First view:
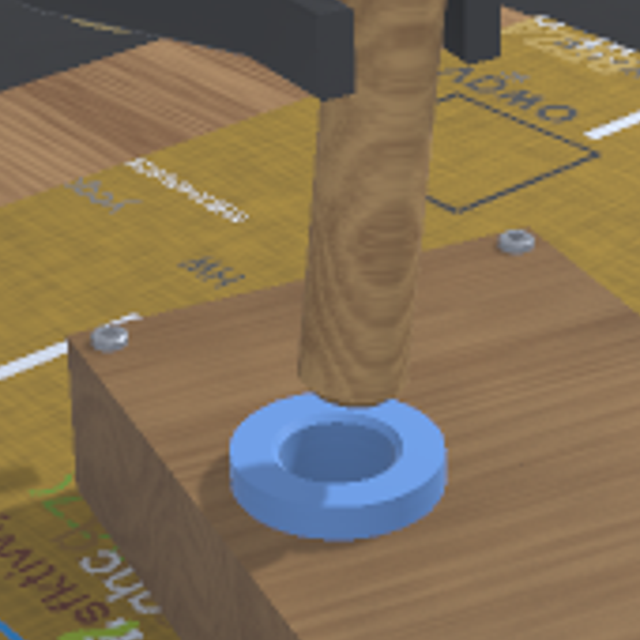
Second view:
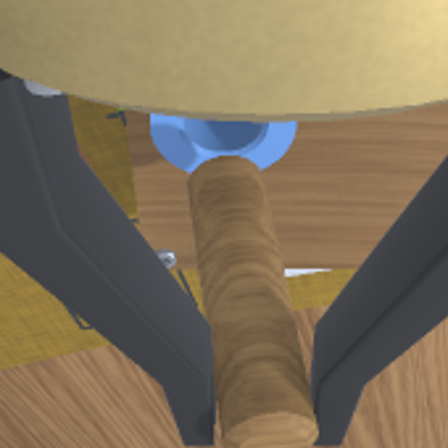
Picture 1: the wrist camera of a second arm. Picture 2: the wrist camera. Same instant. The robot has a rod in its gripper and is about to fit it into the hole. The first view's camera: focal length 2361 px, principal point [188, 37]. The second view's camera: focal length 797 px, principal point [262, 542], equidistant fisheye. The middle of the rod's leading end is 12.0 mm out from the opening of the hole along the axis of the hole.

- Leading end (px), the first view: [351, 388]
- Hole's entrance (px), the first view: [337, 446]
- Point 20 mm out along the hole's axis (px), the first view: [334, 324]
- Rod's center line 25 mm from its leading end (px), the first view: [366, 225]
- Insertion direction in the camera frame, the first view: [0.04, 0.93, 0.38]
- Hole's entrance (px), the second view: [223, 125]
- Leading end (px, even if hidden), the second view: [224, 177]
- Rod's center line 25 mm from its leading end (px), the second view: [239, 263]
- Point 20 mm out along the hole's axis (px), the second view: [223, 186]
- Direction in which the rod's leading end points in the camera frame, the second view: [-0.14, -0.91, 0.38]
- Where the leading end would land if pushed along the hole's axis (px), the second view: [224, 142]
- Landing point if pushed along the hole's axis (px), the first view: [352, 462]

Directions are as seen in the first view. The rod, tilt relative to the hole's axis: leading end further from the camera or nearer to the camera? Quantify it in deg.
Nearer, 3.1°

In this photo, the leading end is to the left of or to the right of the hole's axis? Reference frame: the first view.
Right

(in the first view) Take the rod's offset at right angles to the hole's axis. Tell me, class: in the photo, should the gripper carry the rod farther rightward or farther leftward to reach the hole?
It should carry it farther leftward.

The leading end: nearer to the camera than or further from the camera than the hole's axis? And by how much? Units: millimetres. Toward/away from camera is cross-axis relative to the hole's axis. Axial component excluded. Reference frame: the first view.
Nearer, 4 mm

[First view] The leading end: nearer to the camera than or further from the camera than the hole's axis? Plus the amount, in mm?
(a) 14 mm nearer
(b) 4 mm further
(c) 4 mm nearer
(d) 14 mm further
c

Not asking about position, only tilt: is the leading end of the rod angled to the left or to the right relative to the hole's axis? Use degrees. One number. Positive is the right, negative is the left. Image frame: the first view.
-5.5

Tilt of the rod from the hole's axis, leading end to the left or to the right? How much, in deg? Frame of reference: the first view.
Left, 5.5°

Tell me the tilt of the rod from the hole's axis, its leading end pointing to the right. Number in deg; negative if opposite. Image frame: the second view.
-6.3
